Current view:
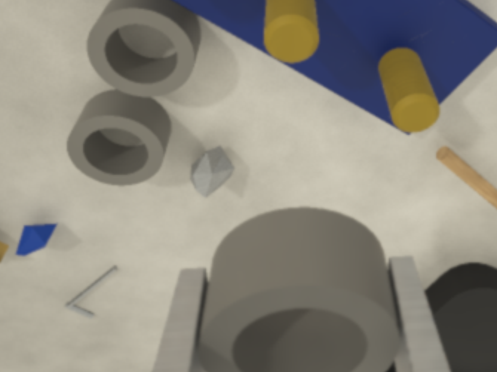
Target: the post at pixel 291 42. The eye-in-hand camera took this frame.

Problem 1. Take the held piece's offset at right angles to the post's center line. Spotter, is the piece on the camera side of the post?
No
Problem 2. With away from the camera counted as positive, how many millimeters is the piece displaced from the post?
19 mm
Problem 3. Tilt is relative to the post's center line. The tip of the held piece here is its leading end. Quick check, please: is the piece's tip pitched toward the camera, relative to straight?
No
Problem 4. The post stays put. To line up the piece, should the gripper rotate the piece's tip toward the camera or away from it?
Rotate the tip 2° toward the camera.
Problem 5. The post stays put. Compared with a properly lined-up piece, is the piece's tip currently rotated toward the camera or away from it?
The tip is rotated 2° away from the camera.
